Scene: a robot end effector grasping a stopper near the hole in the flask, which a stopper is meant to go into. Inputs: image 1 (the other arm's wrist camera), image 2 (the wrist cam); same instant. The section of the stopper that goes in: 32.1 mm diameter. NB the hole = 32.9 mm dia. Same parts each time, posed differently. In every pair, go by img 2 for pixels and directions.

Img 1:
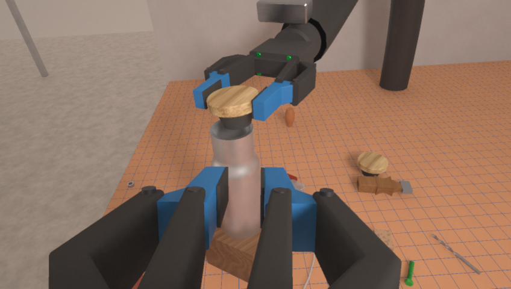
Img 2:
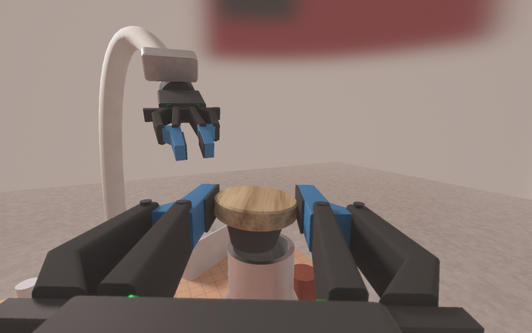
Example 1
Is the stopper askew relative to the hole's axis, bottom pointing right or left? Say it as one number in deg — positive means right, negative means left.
-4.3
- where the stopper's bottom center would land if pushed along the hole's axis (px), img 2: (253, 248)
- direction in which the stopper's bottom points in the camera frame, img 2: [-0.08, 0.98, 0.18]

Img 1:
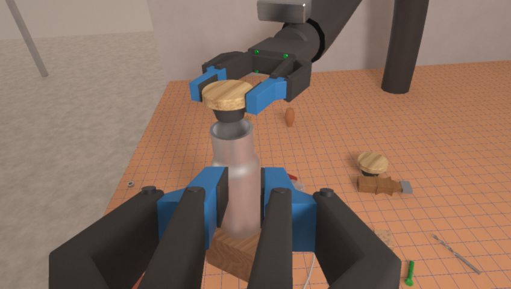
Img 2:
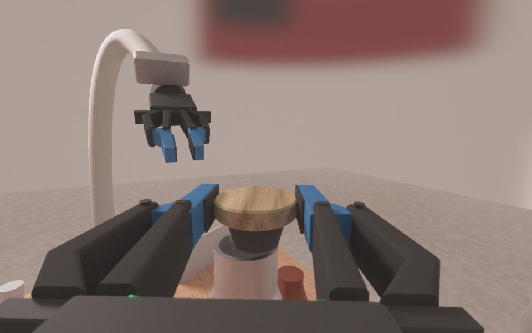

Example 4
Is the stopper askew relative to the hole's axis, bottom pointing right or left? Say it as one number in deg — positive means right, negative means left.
1.0
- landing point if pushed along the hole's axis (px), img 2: (256, 251)
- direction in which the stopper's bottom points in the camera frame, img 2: [-0.01, 0.98, 0.18]

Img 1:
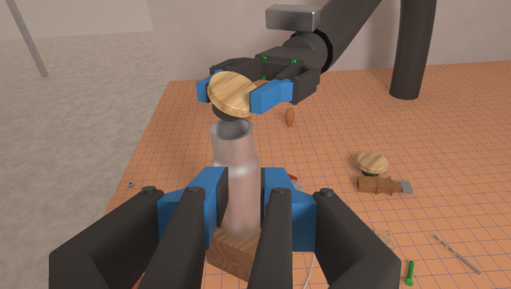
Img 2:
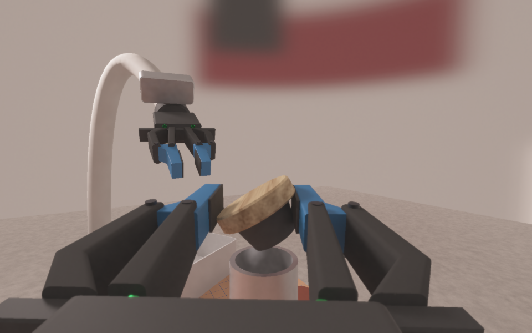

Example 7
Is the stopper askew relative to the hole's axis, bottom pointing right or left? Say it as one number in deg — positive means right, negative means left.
30.4
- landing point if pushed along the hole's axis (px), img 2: (275, 261)
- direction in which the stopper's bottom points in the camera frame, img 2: [0.50, 0.86, 0.05]

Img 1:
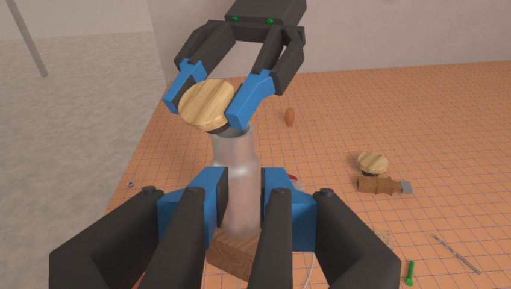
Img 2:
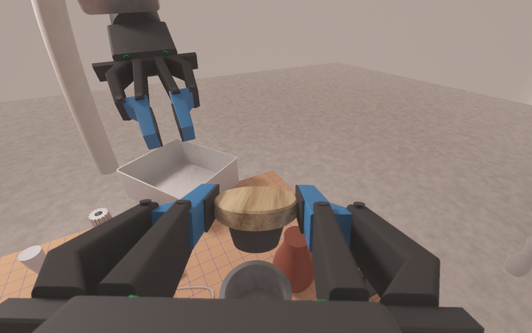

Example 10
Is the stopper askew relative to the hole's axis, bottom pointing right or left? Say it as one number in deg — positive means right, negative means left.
-2.1
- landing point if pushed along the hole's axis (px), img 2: (256, 260)
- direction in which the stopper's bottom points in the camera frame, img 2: [-0.01, 0.98, 0.18]

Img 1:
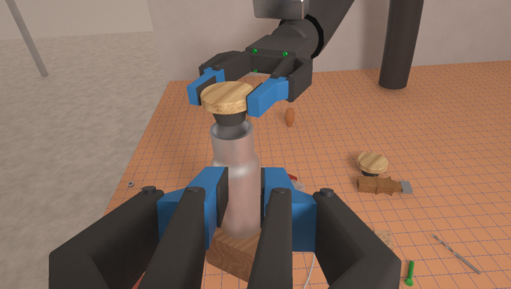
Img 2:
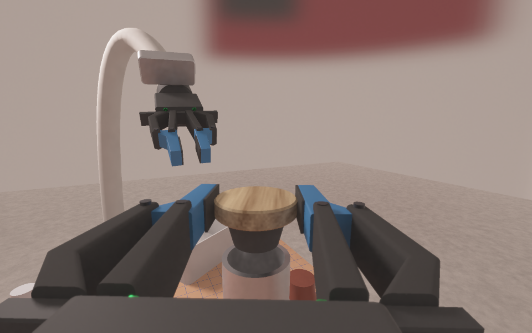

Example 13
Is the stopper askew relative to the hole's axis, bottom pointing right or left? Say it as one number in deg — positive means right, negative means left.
0.0
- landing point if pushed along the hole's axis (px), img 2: (256, 256)
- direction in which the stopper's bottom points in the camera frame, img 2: [-0.01, 0.98, 0.18]
